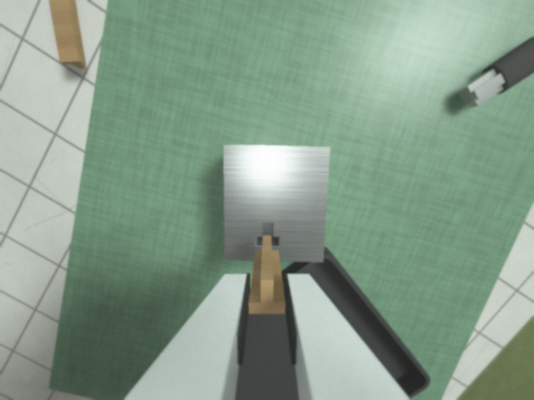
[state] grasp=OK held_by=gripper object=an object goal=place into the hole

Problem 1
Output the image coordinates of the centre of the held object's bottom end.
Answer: (266, 246)
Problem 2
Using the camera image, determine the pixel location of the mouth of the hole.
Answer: (267, 234)
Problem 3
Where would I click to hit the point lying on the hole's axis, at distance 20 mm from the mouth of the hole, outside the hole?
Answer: (268, 250)
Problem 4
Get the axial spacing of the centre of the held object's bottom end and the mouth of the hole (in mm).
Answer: 13.7 mm
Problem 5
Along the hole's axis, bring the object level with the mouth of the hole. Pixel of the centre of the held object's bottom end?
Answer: (266, 236)
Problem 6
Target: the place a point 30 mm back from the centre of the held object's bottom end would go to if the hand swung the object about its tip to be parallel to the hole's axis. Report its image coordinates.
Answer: (266, 282)
